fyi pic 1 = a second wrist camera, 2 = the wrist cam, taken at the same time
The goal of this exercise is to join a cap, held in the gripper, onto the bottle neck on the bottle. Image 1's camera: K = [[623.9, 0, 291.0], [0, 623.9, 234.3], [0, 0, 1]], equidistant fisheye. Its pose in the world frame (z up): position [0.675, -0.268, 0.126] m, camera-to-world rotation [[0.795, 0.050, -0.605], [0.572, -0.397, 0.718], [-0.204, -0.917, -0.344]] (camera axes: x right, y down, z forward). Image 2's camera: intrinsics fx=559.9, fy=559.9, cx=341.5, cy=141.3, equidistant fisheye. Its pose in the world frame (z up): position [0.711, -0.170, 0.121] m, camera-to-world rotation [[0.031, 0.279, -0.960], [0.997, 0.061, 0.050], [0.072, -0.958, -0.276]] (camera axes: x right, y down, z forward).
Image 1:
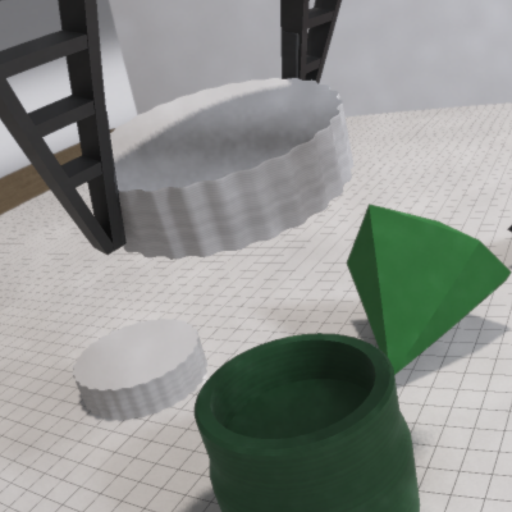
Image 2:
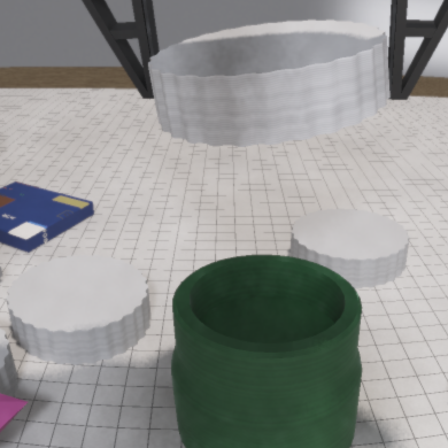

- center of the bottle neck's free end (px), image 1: (291, 384)
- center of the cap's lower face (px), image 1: (226, 185)
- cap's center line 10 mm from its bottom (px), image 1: (214, 142)
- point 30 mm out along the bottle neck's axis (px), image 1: (263, 270)
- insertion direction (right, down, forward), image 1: [0.20, 0.92, 0.34]
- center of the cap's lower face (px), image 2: (273, 101)
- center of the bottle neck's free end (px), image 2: (267, 296)
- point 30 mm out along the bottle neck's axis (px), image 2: (269, 186)
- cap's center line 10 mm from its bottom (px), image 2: (268, 59)
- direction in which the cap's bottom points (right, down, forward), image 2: [0.07, 0.92, 0.38]
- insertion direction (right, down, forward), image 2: [-0.07, 0.96, 0.28]
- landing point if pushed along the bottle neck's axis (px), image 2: (267, 288)
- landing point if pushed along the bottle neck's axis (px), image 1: (277, 381)
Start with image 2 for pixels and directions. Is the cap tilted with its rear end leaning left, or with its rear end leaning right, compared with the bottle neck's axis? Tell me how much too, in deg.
left, 9°
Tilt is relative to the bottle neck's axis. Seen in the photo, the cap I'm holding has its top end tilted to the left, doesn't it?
Yes
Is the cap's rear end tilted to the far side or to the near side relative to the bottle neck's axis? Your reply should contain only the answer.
near side
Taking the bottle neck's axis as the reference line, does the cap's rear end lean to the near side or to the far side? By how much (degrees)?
near side, 5°
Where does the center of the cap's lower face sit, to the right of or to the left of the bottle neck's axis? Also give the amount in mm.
0 mm
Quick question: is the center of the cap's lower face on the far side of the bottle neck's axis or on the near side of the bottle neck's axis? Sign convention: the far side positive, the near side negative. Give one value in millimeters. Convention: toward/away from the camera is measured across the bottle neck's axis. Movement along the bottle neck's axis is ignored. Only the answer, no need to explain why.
4
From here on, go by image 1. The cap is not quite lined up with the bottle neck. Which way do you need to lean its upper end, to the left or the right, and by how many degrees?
To the right, 2°
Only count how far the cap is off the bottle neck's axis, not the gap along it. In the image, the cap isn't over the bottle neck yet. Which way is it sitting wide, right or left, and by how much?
Left, 3 mm
